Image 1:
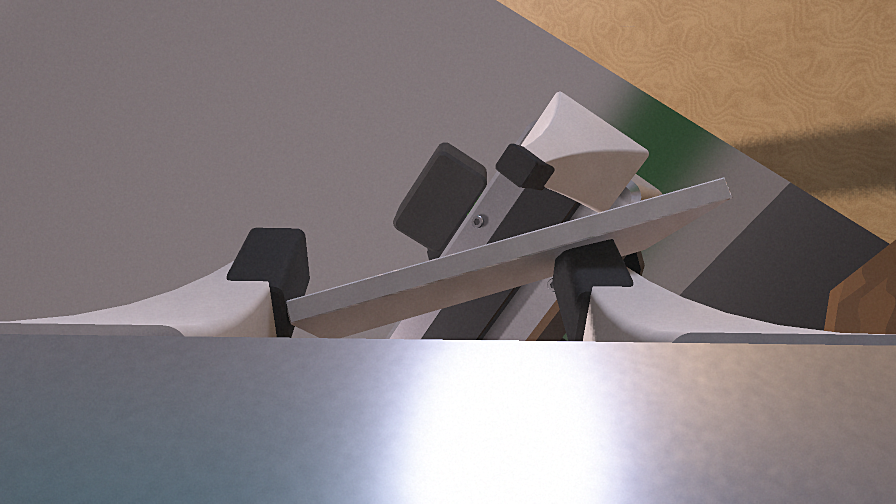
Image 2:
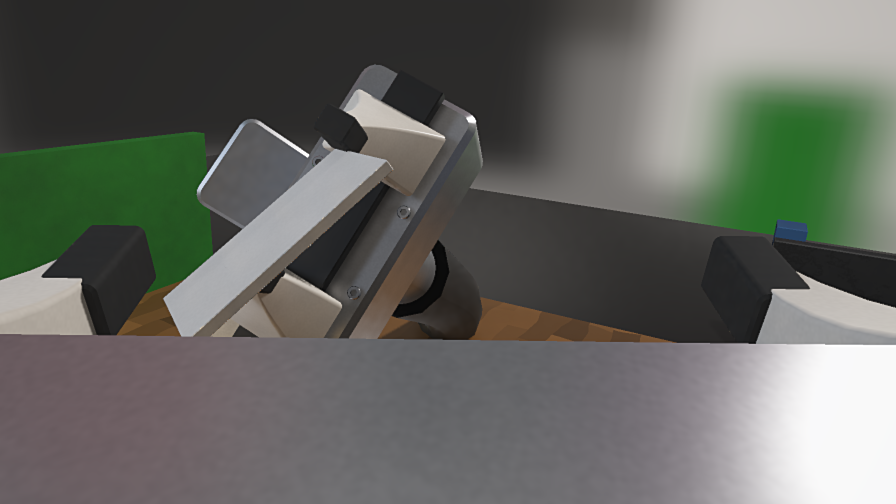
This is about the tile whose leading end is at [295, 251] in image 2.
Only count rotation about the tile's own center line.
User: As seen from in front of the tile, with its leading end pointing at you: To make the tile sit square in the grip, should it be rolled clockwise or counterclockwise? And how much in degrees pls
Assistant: Counterclockwise, 17 deg
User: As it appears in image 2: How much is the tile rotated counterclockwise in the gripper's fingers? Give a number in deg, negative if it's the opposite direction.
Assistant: -17
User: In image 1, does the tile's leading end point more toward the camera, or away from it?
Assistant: Away
